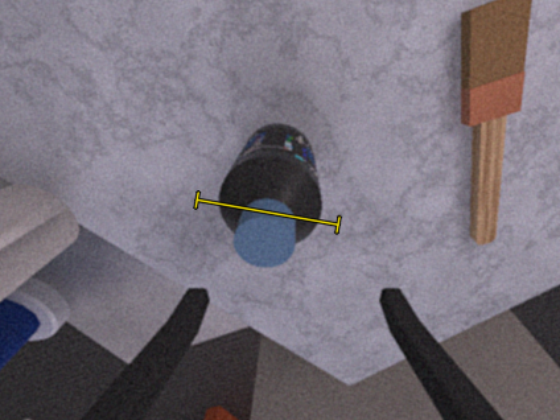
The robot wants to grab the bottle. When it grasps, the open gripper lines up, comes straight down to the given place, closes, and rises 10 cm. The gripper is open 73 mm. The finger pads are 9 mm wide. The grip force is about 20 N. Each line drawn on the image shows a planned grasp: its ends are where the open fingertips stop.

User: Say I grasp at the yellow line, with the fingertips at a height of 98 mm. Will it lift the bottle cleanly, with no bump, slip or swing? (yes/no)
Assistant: yes
